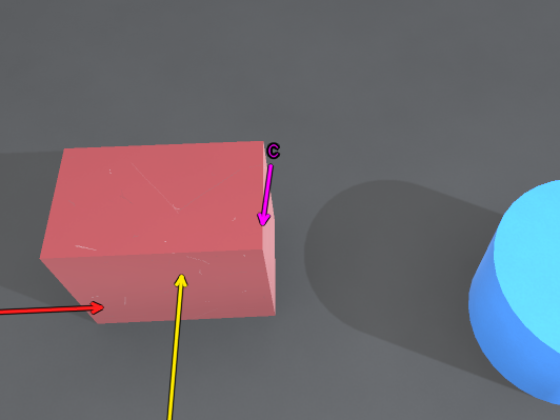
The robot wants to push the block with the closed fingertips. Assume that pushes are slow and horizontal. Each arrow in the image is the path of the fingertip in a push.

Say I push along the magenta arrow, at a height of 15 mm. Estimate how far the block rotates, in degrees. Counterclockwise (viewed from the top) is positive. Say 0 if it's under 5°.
-21

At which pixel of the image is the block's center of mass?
[176, 237]

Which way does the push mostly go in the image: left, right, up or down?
down

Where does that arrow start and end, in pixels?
From [270, 165] to [262, 223]
